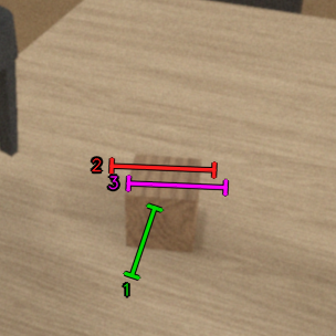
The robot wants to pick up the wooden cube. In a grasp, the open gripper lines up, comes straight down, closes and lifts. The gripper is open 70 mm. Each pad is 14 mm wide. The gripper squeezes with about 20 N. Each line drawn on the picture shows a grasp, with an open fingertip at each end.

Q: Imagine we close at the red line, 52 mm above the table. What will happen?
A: The fingers miss it, and close on air.
